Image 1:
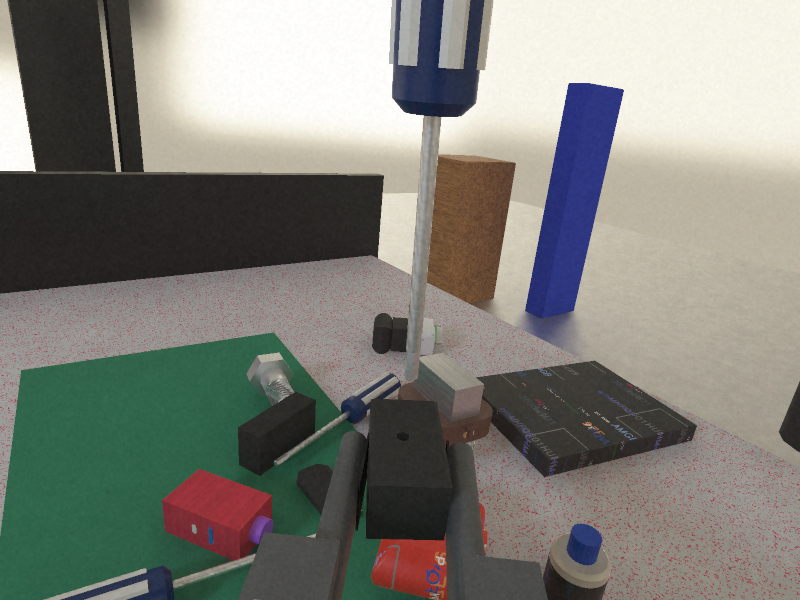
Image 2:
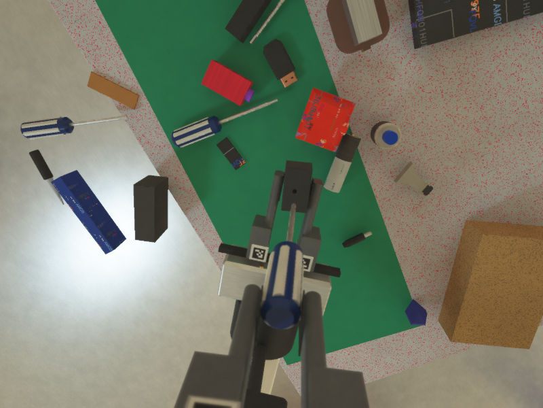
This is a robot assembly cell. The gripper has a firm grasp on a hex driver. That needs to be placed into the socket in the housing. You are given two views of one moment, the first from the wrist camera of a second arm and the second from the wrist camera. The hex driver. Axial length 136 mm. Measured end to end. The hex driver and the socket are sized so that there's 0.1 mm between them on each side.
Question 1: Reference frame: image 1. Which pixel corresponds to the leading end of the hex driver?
(411, 377)

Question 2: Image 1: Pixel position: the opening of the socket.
(403, 436)

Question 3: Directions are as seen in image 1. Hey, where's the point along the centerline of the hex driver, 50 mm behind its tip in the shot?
(424, 216)

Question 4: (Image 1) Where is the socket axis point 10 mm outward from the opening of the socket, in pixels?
(405, 411)

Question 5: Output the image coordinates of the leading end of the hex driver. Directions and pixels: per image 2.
(293, 205)

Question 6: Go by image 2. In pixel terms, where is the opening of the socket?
(294, 191)

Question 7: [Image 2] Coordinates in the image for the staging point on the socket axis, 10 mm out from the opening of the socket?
(294, 195)

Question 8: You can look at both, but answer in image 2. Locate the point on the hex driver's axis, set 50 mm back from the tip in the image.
(290, 233)

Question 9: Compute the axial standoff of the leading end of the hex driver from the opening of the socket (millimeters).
25 mm

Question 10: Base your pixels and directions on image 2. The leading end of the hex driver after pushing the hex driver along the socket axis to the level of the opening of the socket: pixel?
(294, 194)

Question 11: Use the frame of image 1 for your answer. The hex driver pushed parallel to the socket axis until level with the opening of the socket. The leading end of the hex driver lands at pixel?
(403, 443)

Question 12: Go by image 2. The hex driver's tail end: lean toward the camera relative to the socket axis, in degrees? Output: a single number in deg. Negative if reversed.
-1

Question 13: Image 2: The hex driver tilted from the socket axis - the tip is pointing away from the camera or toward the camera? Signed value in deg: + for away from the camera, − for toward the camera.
-1

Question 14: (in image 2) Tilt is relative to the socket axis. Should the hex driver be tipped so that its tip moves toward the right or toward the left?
Its tip should move toward the left.

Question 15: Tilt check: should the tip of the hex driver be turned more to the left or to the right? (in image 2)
left

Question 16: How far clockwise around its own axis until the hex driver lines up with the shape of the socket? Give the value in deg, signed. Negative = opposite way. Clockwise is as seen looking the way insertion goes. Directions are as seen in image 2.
+5

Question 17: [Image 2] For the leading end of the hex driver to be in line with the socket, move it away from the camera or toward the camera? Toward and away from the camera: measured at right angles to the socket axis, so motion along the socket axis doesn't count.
Toward

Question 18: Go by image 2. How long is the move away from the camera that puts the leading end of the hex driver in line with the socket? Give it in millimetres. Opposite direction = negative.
-3

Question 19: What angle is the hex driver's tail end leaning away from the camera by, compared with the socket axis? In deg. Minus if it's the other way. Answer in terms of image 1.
-2

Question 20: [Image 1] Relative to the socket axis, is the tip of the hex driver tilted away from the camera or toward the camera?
Away

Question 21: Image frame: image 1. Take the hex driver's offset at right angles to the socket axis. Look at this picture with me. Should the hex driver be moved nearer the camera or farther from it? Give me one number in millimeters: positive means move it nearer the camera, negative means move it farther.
-3 mm

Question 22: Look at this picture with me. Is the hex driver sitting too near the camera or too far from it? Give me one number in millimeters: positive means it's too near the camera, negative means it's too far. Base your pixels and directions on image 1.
+3 mm
